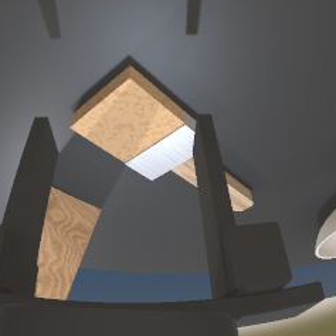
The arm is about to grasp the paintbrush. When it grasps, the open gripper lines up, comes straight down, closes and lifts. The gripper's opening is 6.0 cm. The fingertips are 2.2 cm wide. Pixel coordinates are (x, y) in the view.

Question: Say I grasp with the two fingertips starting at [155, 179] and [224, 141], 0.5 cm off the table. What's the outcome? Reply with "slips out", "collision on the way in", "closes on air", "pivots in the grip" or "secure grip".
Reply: secure grip
